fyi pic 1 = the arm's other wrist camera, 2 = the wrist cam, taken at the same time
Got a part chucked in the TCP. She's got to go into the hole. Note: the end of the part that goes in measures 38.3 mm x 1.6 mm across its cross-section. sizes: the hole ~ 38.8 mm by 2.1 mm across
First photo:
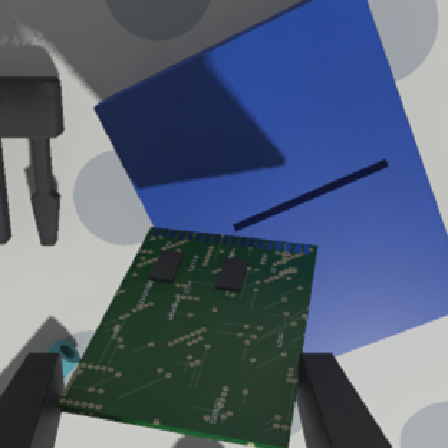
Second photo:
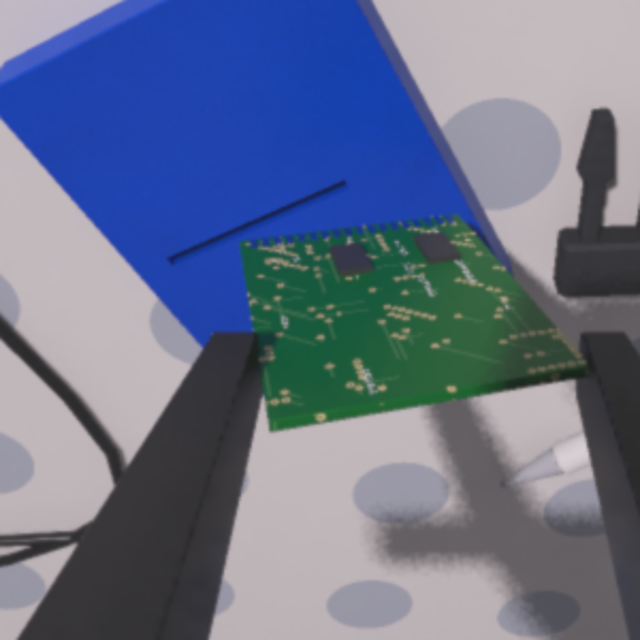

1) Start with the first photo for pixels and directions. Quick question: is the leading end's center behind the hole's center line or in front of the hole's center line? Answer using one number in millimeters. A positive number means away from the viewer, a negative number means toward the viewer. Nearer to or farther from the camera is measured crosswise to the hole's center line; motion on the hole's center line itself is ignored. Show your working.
The first photo: leading end at [232, 238], hole at [308, 196]
The second photo: leading end at [351, 230], hole at [256, 224]
Let g be the gap along the axis, d the offset away from the first photo's camera, and s the offset to the right in the first photo
s ≈ -19.5 mm
In the first photo it looks 0.9 mm out along the axis: 0.3 g + 0.93 d + 0.2 s = 0.9
In the second photo it looks -1.5 mm out along the axis: 0.59 g - 0.69 d + 0.41 s = -1.5
Solving: g = 12.4 mm, d = 1.2 mm
So: 1.2

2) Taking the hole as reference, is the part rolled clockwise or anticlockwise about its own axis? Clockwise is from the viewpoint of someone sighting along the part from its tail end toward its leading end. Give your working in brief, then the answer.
Across its leading end, its midline runs from [151, 229] to [317, 247]
Matched to the hole, that would run from [161, 258] to [312, 214]
So it's rolled about 26° clockwise
So: clockwise

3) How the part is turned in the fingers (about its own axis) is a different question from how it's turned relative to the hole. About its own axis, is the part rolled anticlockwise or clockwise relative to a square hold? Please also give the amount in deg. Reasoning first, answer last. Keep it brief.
Across its leading end, its midline runs from [151, 229] to [317, 247]
Square in the fingers, that would run from [151, 226] to [317, 250]
So it's rolled about 2° anticlockwise
So: anticlockwise, 2 degrees

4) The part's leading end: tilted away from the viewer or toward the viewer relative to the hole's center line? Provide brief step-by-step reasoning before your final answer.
Leading end at [232, 238]
50 mm back along its center line: [176, 403]
If it were straight, that would be at [239, 346]
The difference has a component of 50.3 px away from the viewer
At about 5.48 px/mm, that's 50.3 / 5.48 = 9.2 mm
Its tail end leans asin(9.2 / 50) = 11° that way, so its leading end points toward the viewer
So: toward

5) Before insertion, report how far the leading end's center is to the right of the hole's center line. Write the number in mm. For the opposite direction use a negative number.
-19.5

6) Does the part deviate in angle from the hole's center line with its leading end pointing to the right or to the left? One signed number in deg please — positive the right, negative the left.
15

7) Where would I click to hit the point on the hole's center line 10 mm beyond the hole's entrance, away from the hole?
[314, 208]

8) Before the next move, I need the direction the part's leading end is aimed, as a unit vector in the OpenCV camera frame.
[0.25, -0.59, 0.77]

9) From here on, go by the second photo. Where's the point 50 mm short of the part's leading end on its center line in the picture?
[424, 374]

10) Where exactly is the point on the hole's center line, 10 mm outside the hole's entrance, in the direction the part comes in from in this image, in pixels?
[250, 256]

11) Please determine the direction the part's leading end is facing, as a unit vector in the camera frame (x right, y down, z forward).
[-0.25, -0.33, 0.91]

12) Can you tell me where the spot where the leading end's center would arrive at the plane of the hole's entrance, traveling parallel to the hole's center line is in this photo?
[352, 192]

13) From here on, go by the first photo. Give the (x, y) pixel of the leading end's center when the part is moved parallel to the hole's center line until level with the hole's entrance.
[231, 221]
